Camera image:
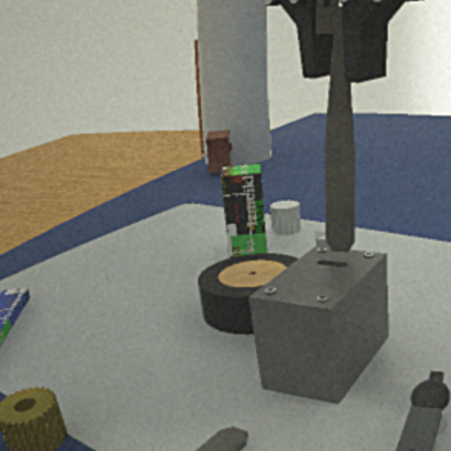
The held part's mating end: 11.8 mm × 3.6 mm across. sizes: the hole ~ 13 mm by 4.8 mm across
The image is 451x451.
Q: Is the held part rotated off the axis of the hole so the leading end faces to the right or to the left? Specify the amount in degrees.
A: 2 degrees left

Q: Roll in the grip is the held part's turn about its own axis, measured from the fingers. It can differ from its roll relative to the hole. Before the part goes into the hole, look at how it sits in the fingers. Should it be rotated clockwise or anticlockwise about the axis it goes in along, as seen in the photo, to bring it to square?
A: It should be rotated clockwise.

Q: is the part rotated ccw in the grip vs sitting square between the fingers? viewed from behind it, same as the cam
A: yes

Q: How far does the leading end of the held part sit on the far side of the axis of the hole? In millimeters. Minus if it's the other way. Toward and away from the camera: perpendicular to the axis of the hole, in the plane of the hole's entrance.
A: +8.5

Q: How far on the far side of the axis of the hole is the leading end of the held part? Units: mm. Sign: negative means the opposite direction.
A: +8.5

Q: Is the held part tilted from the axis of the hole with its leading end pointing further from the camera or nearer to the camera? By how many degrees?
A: 1 degree further

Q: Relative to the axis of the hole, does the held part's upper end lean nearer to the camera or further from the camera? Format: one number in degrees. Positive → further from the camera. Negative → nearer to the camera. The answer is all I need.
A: -1
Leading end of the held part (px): (340, 250)
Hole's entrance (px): (332, 263)
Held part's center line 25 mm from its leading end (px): (339, 189)
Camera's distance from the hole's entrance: 24.1 cm
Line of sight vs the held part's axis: 69 degrees
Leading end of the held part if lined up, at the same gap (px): (332, 258)
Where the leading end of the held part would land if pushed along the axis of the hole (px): (340, 255)
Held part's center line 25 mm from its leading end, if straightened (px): (337, 189)
